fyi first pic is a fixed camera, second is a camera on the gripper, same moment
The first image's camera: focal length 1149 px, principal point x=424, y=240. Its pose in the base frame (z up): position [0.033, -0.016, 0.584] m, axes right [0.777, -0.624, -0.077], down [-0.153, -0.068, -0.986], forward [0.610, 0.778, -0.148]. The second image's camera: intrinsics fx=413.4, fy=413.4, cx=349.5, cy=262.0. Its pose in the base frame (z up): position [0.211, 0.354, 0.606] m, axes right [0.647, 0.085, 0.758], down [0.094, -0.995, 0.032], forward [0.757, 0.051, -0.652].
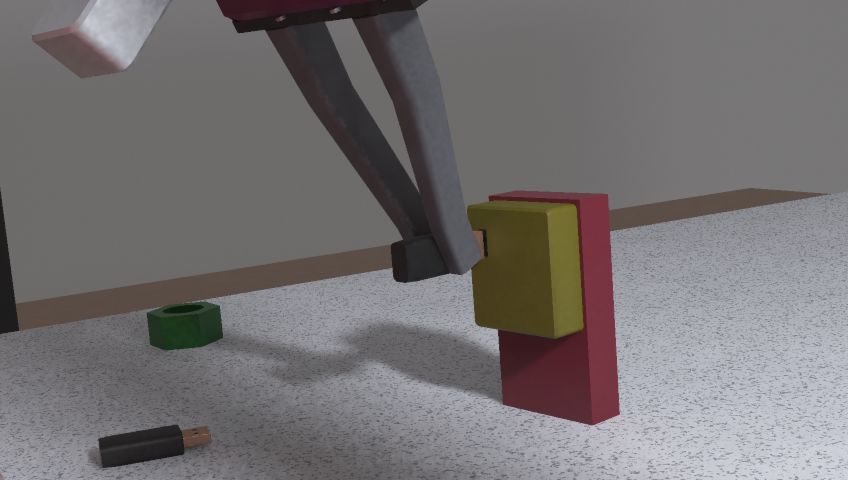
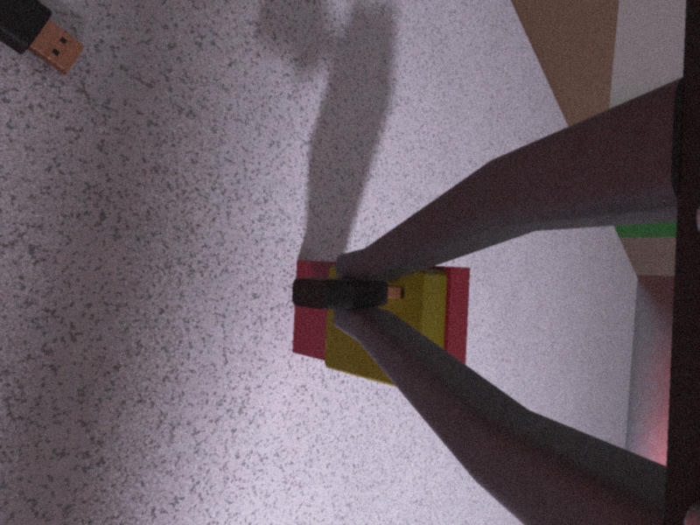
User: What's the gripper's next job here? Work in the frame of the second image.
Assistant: It's lined up and straight, so slide it straight in.
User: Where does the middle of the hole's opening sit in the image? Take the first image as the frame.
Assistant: x=483, y=243
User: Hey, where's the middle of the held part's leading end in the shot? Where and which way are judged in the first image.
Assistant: x=480, y=244
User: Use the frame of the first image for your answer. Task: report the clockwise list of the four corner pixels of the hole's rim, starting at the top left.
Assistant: x=477, y=228, x=486, y=229, x=488, y=258, x=480, y=257
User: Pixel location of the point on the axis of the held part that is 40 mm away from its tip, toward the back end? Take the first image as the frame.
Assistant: x=410, y=260
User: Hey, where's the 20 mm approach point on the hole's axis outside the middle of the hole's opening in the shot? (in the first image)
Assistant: x=449, y=251
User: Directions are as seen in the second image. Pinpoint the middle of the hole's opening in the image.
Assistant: x=391, y=291
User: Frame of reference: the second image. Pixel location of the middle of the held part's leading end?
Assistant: x=388, y=291
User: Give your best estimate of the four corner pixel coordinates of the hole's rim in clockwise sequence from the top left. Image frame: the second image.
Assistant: x=379, y=284, x=404, y=286, x=403, y=298, x=379, y=296
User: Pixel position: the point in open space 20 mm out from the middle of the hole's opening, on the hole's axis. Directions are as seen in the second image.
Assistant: x=361, y=292
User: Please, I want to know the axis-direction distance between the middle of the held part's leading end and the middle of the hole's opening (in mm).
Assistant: 1.8 mm
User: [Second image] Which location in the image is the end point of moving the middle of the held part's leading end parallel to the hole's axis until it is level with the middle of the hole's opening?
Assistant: x=391, y=291
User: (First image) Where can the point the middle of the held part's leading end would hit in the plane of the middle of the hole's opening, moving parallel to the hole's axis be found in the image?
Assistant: x=483, y=244
